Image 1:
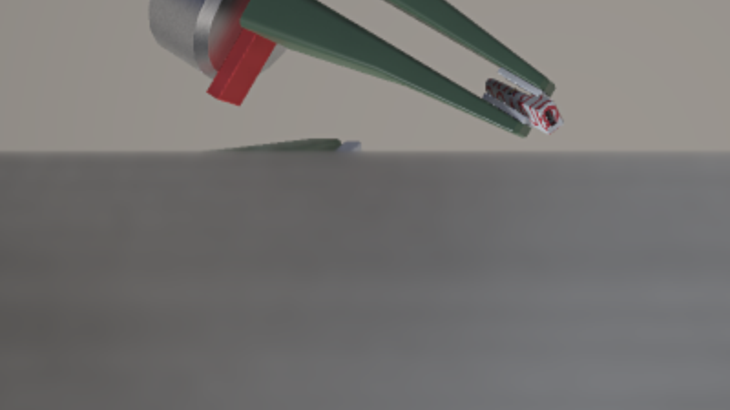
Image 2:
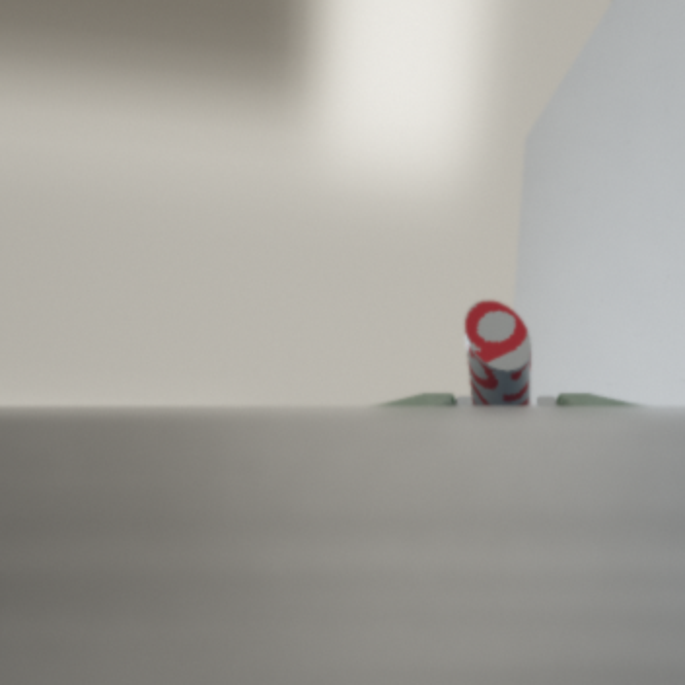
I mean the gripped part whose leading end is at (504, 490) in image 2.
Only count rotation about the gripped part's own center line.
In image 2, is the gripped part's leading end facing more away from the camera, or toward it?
Away

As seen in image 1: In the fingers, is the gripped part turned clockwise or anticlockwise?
Clockwise

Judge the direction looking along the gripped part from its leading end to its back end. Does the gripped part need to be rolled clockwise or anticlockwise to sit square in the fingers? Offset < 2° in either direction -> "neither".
Anticlockwise
